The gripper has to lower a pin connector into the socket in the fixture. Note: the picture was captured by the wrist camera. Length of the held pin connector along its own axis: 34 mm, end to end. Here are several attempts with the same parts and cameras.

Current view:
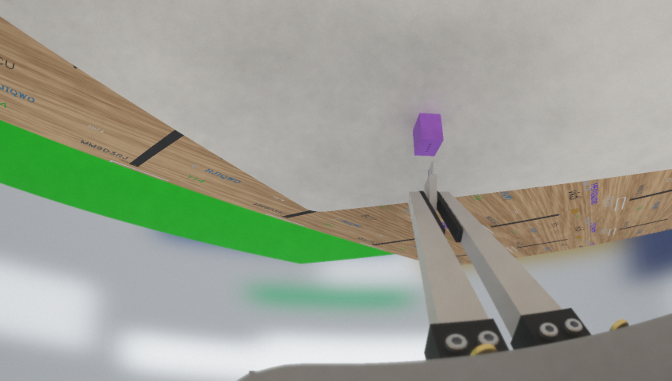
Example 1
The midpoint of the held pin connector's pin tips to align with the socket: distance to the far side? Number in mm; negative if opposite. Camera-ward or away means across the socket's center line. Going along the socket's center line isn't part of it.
2.1
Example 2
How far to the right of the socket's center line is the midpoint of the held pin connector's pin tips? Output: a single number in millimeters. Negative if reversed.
0.3
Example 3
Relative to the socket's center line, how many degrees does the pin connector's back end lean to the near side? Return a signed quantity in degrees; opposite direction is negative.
8.7
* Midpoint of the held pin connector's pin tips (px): (430, 166)
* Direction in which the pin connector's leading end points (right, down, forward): [0.13, -0.88, 0.46]

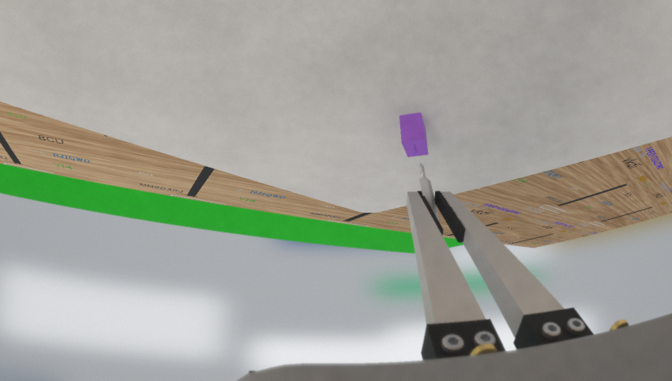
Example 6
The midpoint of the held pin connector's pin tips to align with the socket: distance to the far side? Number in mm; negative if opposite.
4.4
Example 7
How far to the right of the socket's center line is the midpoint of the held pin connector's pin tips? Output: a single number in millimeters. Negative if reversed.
2.0
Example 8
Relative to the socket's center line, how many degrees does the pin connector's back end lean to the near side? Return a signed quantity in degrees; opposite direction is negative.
-8.8
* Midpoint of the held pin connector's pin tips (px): (421, 164)
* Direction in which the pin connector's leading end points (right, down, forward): [-0.18, -0.96, 0.21]

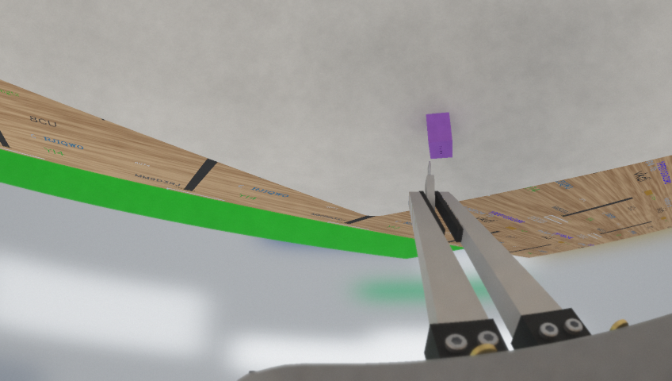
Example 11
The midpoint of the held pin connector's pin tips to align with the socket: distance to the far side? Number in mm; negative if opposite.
-6.0
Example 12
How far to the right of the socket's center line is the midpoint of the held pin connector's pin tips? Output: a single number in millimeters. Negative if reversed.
-6.3
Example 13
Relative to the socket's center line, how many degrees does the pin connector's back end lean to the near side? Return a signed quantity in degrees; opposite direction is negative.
1.2
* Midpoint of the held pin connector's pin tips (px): (429, 164)
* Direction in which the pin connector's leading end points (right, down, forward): [0.07, -0.94, 0.33]

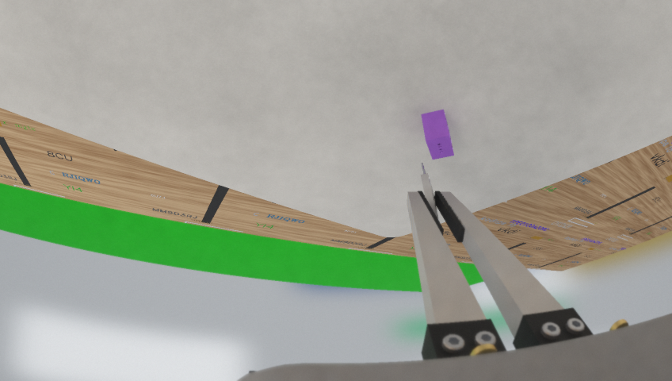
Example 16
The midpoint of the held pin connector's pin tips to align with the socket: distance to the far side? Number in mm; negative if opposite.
-11.5
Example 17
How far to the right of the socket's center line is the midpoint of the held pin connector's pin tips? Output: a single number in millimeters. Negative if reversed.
-9.7
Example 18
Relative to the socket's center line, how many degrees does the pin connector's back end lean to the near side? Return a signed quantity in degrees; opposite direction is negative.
9.6
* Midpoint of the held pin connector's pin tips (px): (423, 167)
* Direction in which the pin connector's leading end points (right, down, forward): [-0.03, -0.81, 0.59]

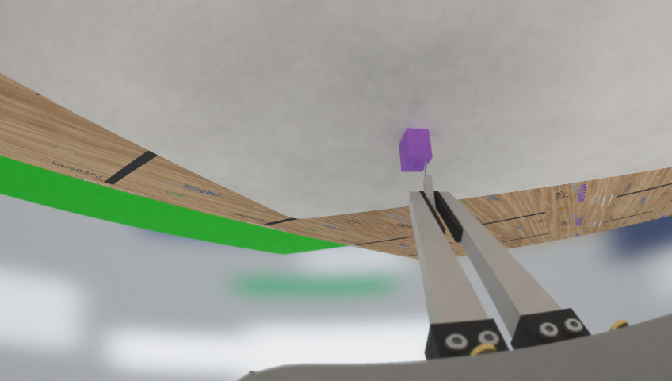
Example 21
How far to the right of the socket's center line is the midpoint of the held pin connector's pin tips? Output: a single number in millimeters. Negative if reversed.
4.3
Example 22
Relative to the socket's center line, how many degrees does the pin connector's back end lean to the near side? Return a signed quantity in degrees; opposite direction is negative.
-0.5
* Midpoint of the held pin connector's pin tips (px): (425, 164)
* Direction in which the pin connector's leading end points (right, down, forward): [-0.05, -0.95, 0.31]
